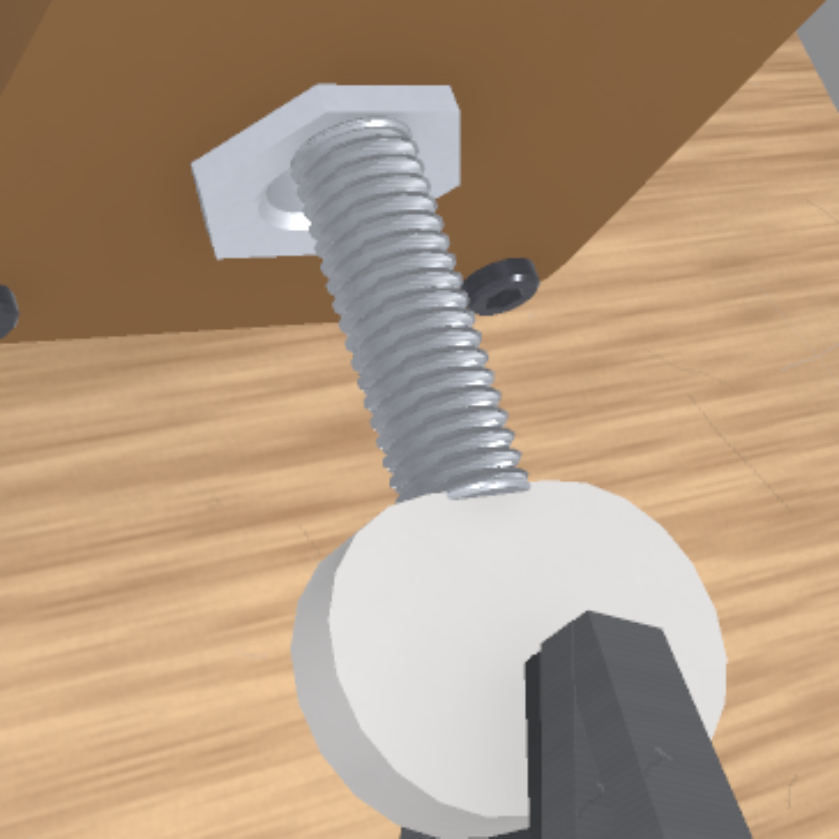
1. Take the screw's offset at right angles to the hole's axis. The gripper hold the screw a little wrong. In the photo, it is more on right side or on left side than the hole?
Right side
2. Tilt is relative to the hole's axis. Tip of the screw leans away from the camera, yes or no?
No
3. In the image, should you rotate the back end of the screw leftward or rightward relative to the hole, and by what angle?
Rightward, 2°
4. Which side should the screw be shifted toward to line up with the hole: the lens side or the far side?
the far side
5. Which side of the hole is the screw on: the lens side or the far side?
the lens side
